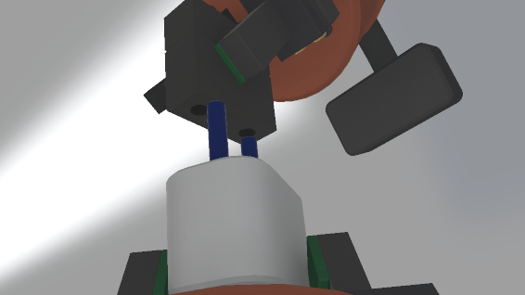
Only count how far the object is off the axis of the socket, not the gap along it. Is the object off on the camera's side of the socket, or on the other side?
the camera's side

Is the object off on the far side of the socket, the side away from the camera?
No

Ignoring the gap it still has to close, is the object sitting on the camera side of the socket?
Yes

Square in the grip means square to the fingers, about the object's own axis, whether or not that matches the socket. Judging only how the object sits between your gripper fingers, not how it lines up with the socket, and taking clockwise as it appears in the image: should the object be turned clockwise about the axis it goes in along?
Yes

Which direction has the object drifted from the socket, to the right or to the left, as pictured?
It has drifted to the right.

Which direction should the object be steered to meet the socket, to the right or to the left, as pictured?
It should be steered to the left.

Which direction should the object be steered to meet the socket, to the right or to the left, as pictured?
It should be steered to the left.

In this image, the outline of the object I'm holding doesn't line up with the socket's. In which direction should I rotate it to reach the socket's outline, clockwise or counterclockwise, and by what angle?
Counterclockwise, 19°.
